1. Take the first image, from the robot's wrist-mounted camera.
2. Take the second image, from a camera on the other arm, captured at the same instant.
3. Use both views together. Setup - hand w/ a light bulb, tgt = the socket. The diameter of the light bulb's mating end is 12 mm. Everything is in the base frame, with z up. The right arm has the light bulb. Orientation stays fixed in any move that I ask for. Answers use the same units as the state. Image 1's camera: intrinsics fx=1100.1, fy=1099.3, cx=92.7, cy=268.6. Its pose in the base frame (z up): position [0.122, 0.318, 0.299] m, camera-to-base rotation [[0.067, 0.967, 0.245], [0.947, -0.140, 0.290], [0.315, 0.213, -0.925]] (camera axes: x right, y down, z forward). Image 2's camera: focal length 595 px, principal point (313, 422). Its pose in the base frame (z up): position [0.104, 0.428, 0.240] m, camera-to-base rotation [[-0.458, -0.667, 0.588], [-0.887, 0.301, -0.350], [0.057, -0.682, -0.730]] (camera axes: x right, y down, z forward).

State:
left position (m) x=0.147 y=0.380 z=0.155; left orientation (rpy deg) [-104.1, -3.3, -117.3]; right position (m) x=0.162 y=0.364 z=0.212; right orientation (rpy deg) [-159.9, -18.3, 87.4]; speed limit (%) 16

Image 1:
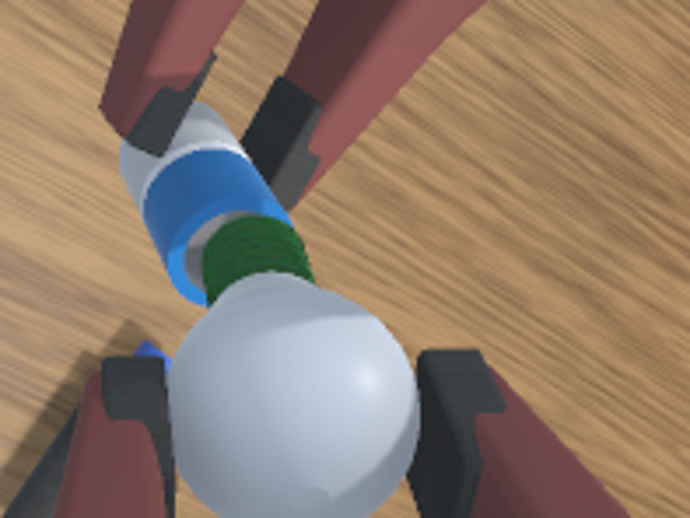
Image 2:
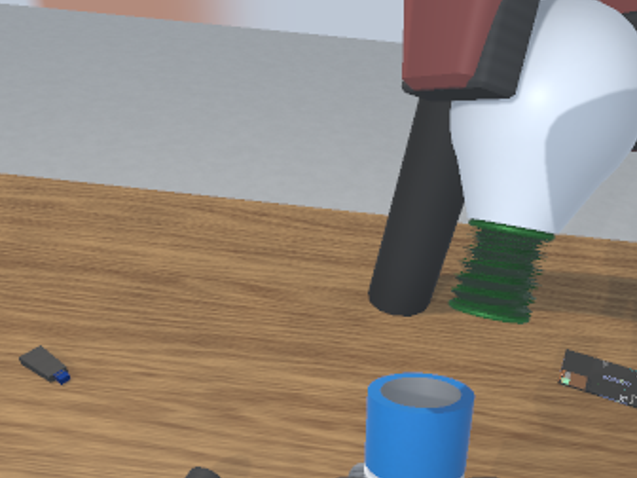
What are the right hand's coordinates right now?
x=0.162 y=0.364 z=0.212
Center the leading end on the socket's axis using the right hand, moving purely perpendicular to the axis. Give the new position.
x=0.171 y=0.367 z=0.209
